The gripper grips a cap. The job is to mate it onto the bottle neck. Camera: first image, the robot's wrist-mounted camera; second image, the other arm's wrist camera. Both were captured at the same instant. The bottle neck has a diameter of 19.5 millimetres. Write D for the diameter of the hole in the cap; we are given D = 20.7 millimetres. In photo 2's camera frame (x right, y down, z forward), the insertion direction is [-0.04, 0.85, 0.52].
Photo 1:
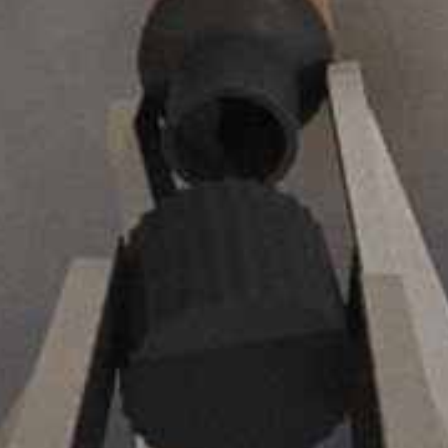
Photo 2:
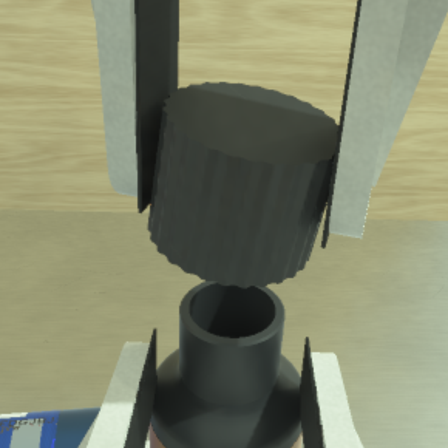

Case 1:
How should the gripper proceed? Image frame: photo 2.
Swing the cap's tail end 8.1 degrees left, pivoting on its leading end. Move the cap 1.1 mm right and 4.9 mm away from the camera. Then slide it straight on.
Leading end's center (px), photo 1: (224, 264)
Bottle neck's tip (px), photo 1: (229, 144)
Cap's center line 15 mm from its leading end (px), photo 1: (237, 352)
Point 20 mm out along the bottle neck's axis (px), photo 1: (223, 235)
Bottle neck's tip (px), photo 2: (232, 308)
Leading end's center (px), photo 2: (230, 233)
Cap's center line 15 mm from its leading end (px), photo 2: (248, 150)
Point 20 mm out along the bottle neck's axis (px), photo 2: (237, 214)
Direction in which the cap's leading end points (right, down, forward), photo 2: [-0.18, 0.82, 0.54]
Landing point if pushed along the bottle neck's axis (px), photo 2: (225, 325)
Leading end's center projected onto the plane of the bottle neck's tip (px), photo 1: (230, 173)
